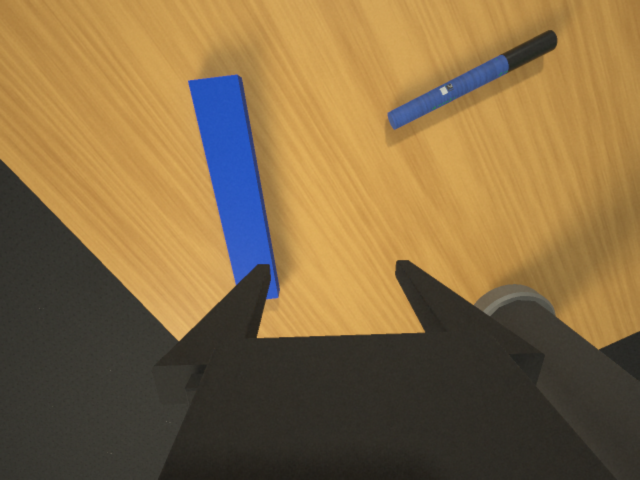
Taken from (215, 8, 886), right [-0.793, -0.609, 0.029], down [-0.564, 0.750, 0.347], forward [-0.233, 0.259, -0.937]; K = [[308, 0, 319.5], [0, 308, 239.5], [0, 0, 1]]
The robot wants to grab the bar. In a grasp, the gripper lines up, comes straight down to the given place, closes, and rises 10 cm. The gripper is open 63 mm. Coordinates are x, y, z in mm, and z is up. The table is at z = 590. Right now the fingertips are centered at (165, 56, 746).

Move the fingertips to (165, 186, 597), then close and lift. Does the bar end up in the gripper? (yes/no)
no

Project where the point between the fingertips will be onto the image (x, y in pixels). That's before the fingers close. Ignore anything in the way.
(247, 297)
